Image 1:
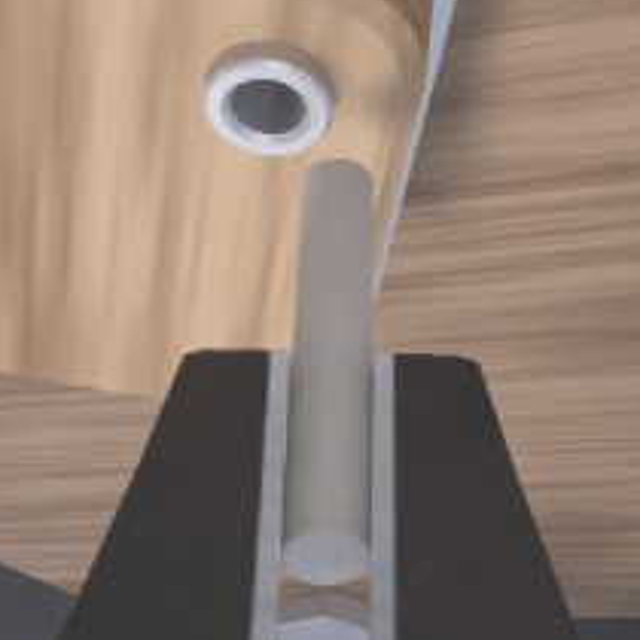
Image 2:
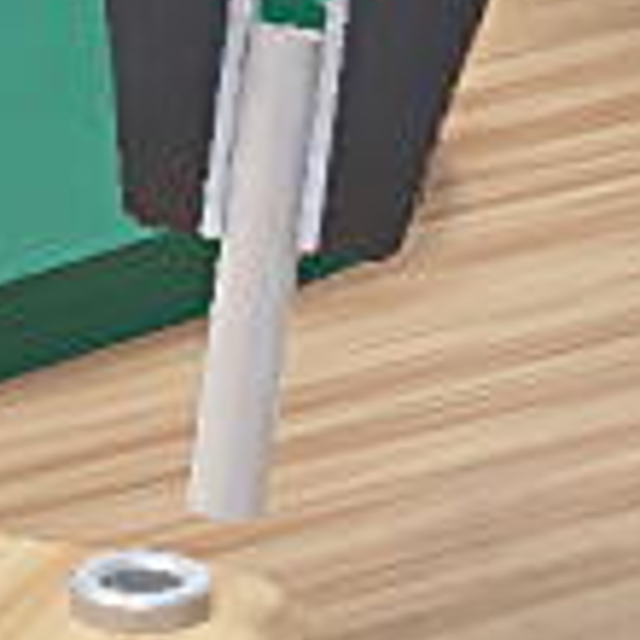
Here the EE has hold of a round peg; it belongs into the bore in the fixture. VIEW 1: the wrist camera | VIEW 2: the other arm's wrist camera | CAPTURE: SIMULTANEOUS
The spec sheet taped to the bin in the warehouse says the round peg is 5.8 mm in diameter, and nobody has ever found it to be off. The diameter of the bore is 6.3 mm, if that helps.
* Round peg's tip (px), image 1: (337, 185)
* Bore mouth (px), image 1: (266, 112)
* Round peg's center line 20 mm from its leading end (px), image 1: (331, 370)
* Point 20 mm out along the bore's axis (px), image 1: (232, 299)
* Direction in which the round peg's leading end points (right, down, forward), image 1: [-0.03, -0.69, 0.73]
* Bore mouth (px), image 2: (142, 575)
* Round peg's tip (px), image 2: (226, 507)
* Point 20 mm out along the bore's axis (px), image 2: (149, 323)
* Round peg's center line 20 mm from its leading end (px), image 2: (260, 248)
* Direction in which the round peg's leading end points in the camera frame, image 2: [-0.14, 0.98, 0.16]
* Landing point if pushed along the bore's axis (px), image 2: (223, 587)
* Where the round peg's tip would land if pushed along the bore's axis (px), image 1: (345, 129)

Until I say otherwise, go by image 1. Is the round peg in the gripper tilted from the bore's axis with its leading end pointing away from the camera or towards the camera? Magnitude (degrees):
5 deg away

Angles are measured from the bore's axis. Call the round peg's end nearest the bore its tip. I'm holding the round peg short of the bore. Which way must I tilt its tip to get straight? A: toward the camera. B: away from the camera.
A

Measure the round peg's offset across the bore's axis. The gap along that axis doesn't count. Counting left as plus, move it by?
6.6 mm

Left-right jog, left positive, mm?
6.6 mm

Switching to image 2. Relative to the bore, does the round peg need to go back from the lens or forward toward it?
Back from the lens, 2.3 mm.

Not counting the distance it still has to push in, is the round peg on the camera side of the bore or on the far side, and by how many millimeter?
On the camera side, 2.3 mm.
